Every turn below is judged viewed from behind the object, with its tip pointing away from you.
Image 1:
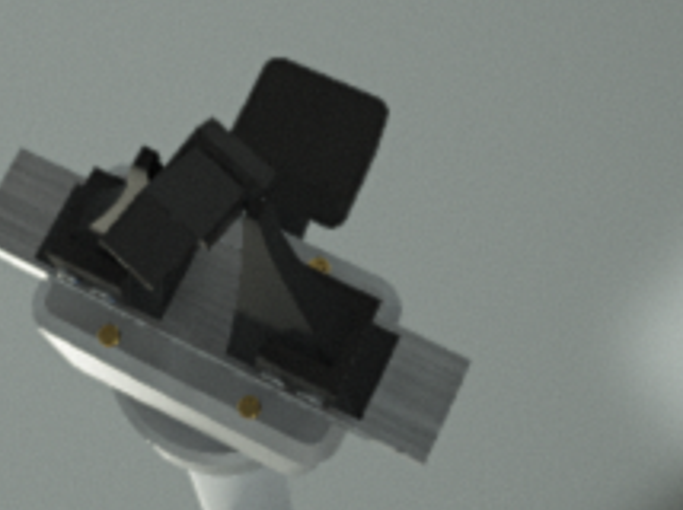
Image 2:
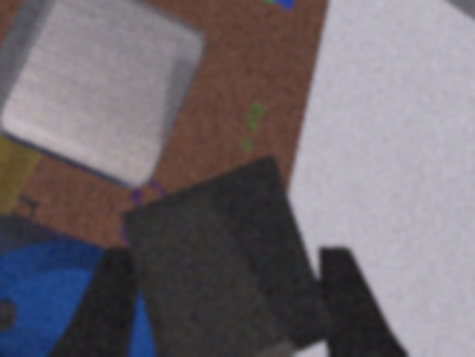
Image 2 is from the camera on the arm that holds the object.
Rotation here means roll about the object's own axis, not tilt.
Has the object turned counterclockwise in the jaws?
Yes

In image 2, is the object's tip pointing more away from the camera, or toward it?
Away

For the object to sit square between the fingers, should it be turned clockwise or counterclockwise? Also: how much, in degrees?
20 degrees clockwise

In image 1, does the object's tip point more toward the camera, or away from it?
Toward
